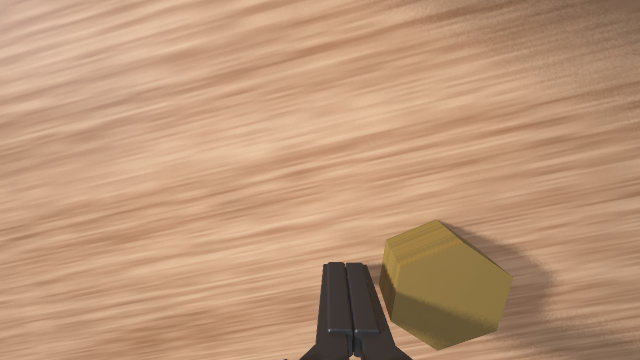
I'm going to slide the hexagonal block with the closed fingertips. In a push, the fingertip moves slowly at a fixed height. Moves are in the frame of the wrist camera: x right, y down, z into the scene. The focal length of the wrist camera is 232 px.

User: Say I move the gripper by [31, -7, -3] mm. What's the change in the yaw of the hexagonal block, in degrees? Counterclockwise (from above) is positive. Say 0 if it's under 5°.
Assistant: -14
